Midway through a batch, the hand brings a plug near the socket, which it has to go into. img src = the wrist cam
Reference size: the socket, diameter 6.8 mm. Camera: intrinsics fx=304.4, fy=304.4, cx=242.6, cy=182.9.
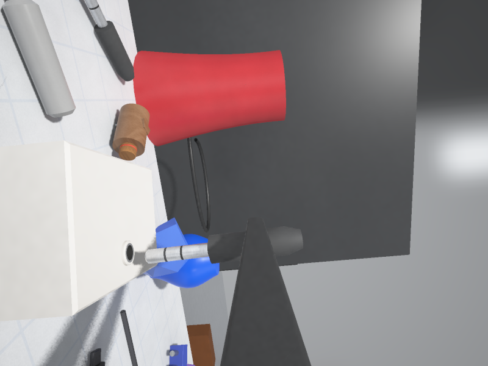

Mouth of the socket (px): (129, 252)
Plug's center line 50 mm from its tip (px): (254, 244)
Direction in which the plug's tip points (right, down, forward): [-0.99, 0.13, 0.06]
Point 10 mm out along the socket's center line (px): (151, 250)
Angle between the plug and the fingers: 91°
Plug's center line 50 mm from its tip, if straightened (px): (254, 247)
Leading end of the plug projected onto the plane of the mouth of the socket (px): (132, 258)
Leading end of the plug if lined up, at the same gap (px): (144, 251)

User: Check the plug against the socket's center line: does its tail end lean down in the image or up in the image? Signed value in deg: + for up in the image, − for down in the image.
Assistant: +2

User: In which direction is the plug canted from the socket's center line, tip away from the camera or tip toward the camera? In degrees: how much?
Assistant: Away, 1°

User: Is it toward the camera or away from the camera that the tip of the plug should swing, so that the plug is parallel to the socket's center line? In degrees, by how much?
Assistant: Toward, 1°

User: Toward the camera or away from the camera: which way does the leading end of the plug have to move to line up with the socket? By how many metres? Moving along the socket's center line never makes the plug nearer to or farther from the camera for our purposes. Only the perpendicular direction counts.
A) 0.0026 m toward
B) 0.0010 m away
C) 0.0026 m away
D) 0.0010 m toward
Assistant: A

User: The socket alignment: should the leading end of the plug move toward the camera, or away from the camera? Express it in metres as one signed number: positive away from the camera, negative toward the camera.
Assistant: -0.0026

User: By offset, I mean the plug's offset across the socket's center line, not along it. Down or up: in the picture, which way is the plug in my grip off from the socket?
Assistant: down

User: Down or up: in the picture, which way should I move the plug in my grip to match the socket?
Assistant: up
